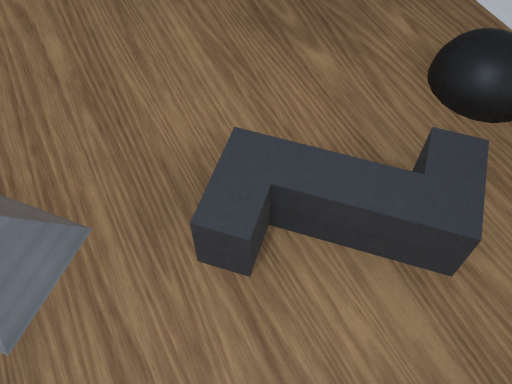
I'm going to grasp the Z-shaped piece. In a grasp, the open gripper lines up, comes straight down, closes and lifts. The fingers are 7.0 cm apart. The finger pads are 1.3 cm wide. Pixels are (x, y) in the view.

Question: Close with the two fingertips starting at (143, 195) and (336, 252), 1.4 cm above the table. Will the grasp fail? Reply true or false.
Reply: false
